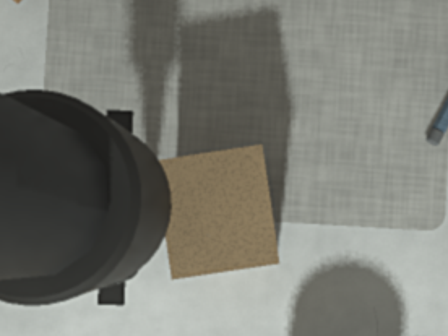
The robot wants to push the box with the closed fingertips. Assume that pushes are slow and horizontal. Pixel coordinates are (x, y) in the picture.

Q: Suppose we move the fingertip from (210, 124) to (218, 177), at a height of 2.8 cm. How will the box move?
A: It slides along with almost no turn.
